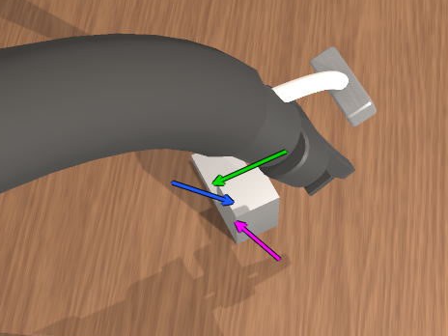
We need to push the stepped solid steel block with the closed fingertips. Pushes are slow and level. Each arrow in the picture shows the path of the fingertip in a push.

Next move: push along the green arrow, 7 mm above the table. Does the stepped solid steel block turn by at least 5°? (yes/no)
yes
